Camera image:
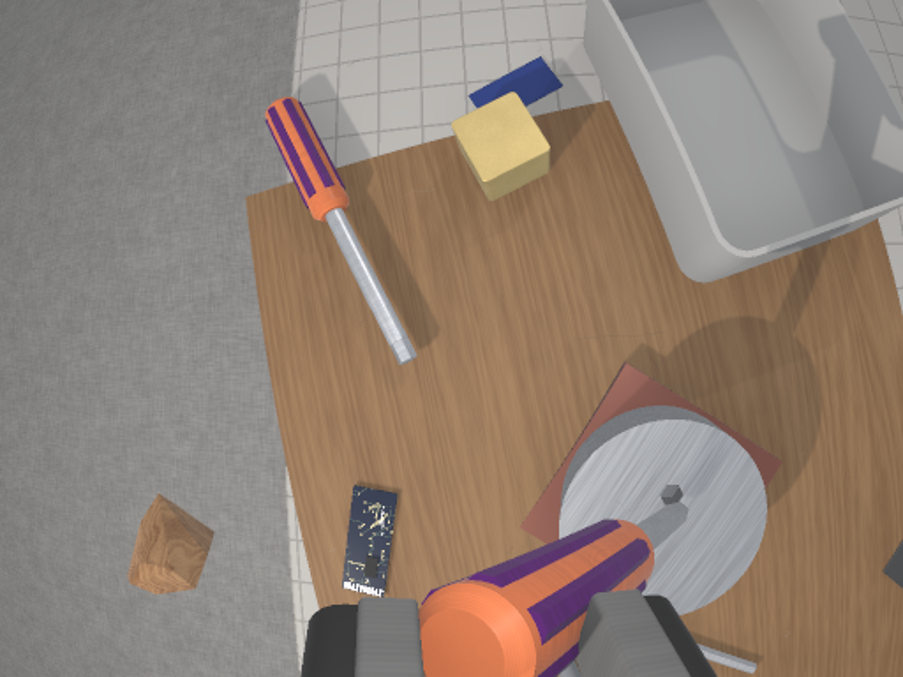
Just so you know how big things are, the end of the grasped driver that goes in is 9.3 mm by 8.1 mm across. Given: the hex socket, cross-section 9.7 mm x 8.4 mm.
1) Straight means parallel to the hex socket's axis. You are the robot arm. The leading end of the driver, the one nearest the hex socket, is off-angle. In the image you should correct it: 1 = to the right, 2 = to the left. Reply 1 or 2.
2

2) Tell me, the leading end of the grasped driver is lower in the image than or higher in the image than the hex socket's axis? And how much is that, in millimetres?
lower, 4.0 mm

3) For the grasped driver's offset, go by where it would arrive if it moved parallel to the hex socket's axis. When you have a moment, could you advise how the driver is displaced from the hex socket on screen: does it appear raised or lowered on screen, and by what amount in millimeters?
Lowered, 4.0 mm

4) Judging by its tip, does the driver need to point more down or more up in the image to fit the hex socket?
up

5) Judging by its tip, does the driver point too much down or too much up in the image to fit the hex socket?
down
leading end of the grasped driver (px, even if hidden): (677, 512)
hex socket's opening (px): (671, 495)
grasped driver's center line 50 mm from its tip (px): (647, 535)
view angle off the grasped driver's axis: 12.7°
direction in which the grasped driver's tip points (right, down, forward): [0.58, 0.18, 0.79]
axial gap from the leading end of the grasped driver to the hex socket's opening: 9.2 mm
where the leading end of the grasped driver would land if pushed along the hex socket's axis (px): (673, 505)
